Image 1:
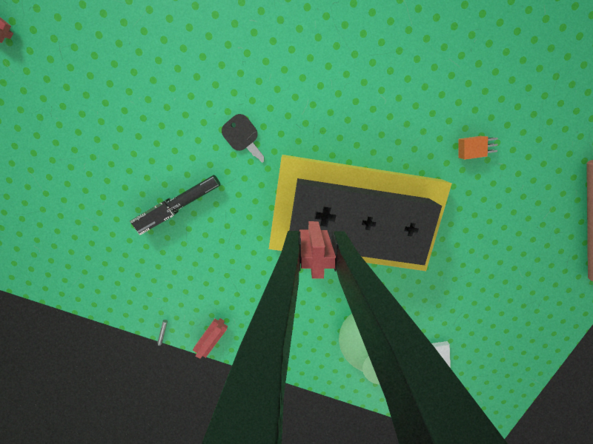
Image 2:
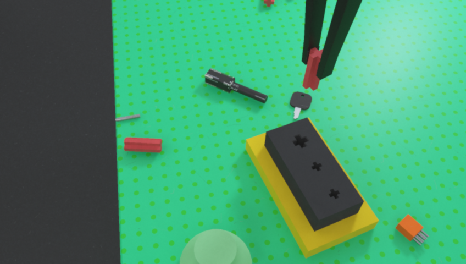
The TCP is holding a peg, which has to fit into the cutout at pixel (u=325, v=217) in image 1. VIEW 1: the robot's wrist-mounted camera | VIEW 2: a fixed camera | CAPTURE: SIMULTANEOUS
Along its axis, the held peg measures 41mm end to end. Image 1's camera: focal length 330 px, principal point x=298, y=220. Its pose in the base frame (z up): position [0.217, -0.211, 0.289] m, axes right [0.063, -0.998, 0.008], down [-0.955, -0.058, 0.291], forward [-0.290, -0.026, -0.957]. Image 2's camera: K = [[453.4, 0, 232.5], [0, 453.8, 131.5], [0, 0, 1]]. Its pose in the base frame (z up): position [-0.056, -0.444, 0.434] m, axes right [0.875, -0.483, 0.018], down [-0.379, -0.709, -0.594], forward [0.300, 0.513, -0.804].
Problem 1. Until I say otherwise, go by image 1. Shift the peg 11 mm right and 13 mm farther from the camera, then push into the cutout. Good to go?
Not yet. Twist the peg 8° clockwise, as seen from its rear end. Then make that move, and guide it straight in.
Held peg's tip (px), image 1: x=313, y=234
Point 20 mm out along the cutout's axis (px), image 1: x=328, y=225
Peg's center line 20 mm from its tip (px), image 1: x=315, y=246
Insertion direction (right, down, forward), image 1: [-0.01, -0.29, 0.96]
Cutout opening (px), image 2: x=300, y=141
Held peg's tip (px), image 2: x=310, y=84
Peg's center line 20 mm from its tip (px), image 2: x=314, y=70
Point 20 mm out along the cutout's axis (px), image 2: x=303, y=129
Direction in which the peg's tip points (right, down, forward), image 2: [-0.04, 0.60, 0.80]
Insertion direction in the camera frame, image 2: [-0.02, 0.59, 0.80]
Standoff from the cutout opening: 69 mm
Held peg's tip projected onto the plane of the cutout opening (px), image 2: x=300, y=128
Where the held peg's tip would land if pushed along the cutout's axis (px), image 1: x=308, y=204
